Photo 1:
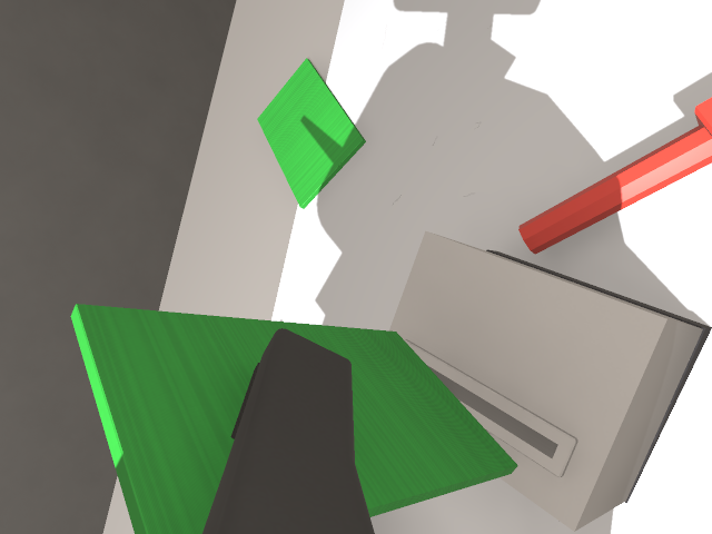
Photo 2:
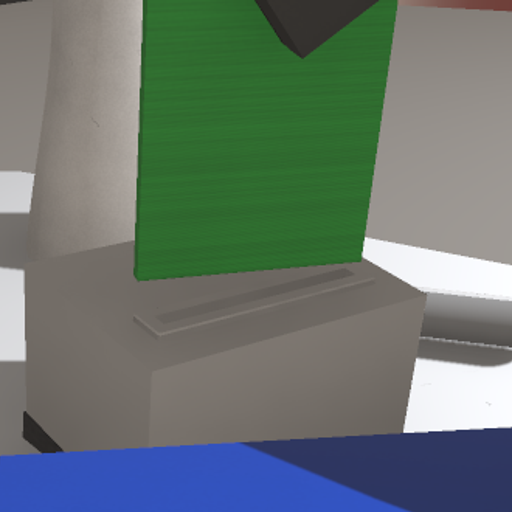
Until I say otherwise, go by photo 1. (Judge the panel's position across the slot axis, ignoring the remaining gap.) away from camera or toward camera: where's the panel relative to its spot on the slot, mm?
away from camera, 2.9 mm

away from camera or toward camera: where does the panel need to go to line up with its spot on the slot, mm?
toward camera, 2.9 mm

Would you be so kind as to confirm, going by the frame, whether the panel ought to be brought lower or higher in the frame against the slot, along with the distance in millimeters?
Lower, 1.7 mm

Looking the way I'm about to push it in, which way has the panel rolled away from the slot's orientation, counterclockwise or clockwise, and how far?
Clockwise, 16°.
